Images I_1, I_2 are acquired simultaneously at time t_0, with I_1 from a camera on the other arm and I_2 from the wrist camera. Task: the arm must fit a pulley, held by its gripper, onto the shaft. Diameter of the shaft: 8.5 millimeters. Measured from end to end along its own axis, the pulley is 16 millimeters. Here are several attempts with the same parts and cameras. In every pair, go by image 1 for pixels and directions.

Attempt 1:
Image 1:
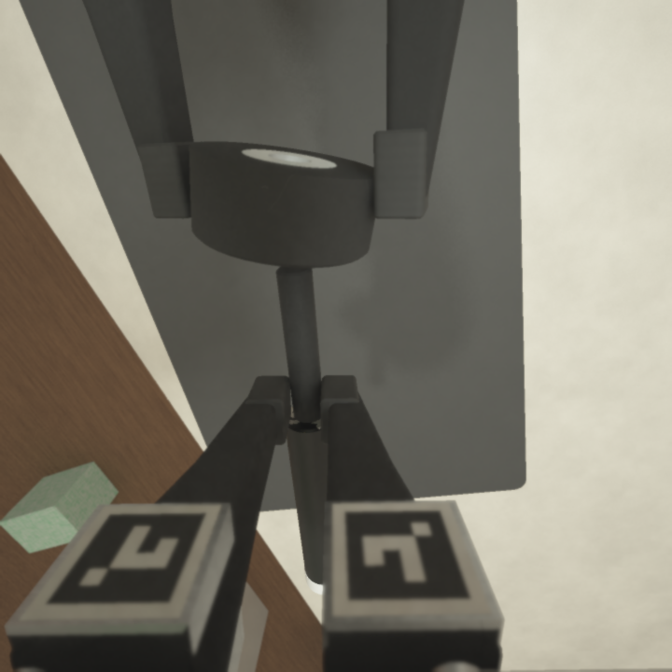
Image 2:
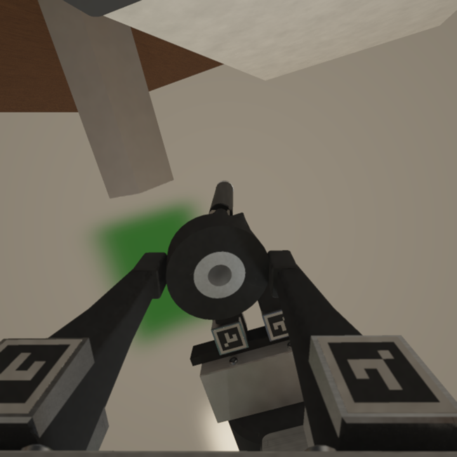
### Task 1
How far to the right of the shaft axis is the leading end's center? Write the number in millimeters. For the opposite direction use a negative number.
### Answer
-1.6
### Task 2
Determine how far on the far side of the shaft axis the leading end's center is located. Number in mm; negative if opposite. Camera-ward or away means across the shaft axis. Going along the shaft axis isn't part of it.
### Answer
-1.7

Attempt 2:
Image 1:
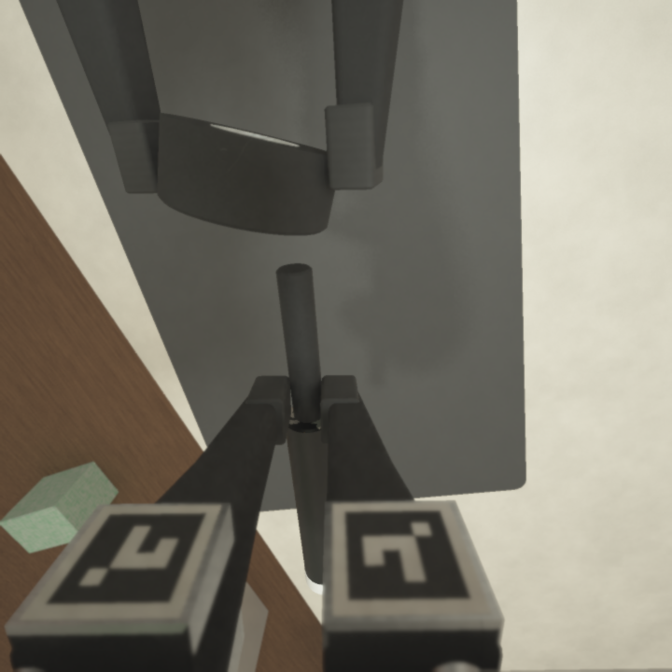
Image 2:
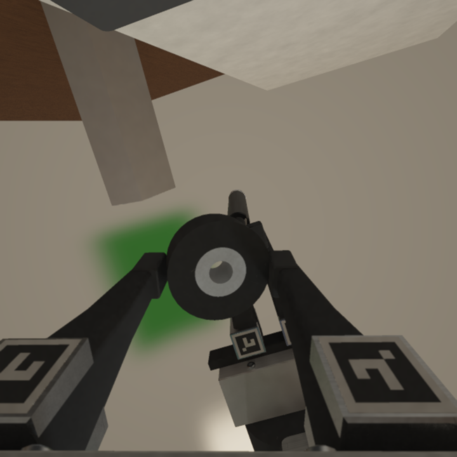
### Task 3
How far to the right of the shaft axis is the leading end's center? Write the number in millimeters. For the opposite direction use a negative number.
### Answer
-9.0
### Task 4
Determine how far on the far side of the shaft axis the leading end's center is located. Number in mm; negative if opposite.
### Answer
7.3
